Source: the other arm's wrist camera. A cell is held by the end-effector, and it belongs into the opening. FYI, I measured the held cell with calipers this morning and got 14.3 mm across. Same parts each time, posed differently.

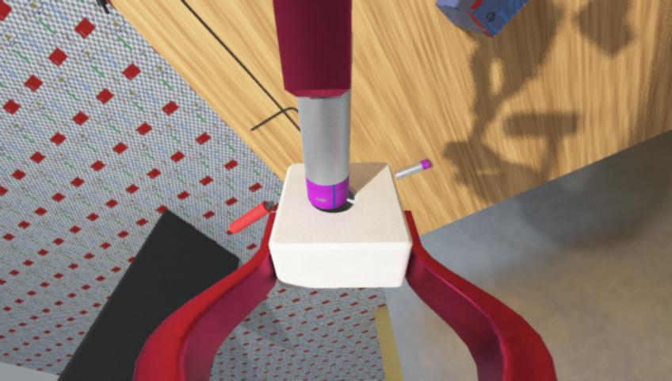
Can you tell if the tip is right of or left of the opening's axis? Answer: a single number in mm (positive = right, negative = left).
-2
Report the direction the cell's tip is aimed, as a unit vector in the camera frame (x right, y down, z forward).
[0.01, 0.75, 0.67]

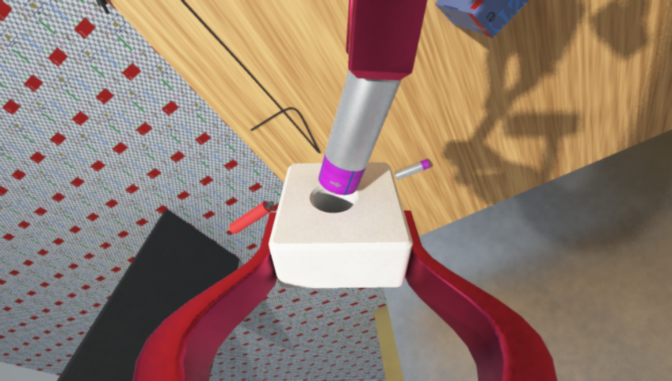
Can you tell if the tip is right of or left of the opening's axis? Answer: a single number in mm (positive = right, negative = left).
2
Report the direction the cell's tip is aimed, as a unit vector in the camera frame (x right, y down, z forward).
[-0.26, 0.74, 0.62]

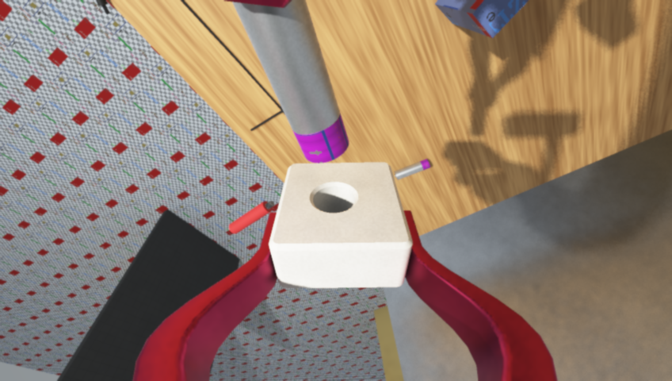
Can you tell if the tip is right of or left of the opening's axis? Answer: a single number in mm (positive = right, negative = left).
-2
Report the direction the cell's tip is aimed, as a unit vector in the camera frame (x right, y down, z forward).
[0.28, 0.67, 0.69]

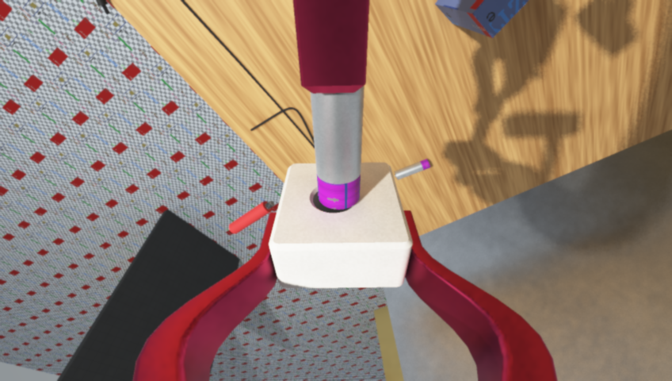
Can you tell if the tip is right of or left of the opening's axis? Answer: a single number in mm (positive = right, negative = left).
2
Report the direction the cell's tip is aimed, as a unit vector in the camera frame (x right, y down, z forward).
[0.02, 0.79, 0.61]

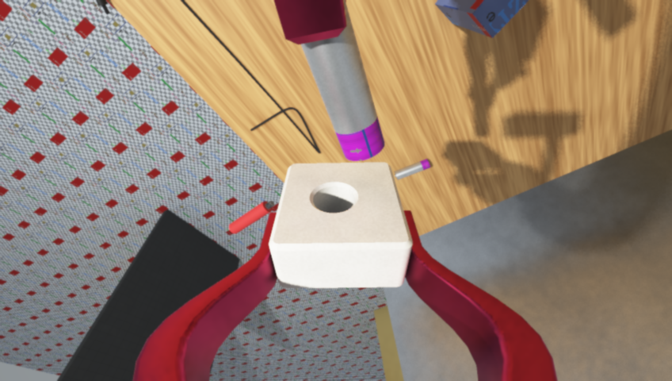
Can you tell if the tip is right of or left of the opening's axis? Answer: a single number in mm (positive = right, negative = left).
10
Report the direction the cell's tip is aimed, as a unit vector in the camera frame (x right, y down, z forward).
[0.34, 0.74, 0.58]

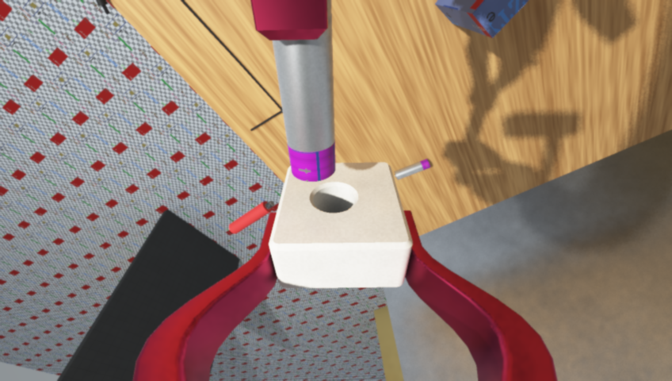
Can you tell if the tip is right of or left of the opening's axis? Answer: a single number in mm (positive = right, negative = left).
-6
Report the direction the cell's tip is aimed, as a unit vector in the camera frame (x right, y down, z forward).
[0.02, 0.79, 0.61]

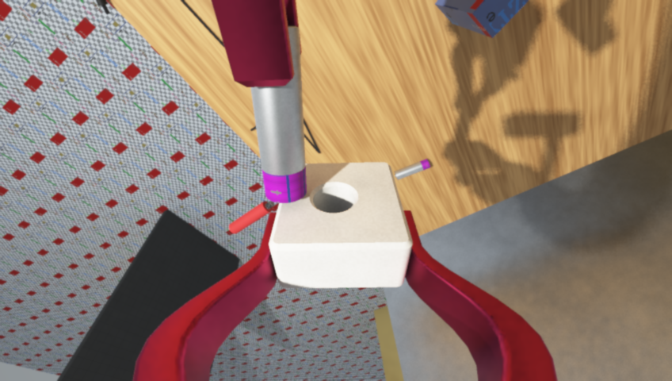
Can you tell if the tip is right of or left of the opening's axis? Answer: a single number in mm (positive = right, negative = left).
-16
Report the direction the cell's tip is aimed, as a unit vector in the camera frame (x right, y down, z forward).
[-0.02, 0.86, 0.51]

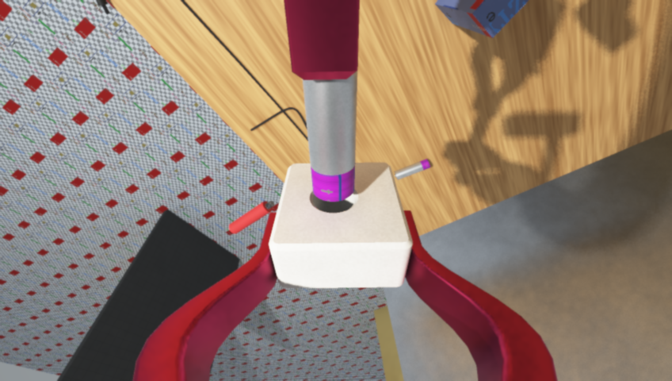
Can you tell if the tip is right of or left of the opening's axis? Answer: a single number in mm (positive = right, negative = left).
0
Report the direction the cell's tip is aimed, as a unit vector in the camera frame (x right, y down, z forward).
[0.02, 0.79, 0.61]
